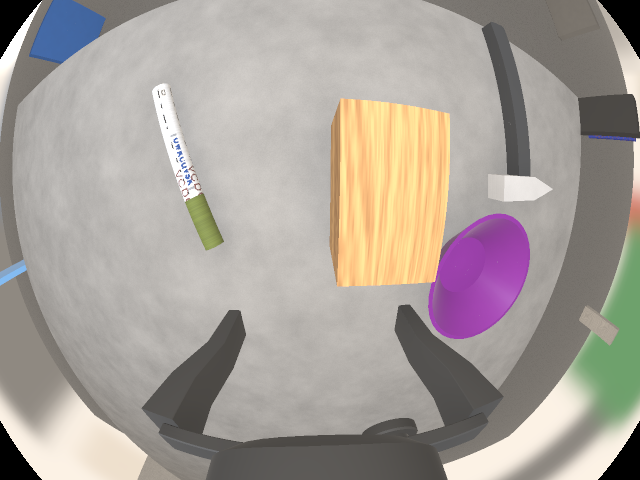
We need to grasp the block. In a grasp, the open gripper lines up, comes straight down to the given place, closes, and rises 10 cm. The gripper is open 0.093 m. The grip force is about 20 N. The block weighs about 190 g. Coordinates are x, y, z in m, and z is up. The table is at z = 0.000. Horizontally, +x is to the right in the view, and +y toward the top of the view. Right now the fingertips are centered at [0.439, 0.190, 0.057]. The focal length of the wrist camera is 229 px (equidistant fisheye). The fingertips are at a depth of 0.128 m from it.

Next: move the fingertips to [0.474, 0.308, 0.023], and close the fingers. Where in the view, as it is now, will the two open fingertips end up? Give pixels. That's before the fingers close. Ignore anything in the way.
[299, 120] and [439, 128]

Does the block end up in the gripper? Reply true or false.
true

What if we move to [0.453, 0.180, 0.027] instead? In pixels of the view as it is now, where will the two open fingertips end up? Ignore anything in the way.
[273, 310] and [399, 304]

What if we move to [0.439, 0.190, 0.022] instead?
[255, 295] and [382, 291]
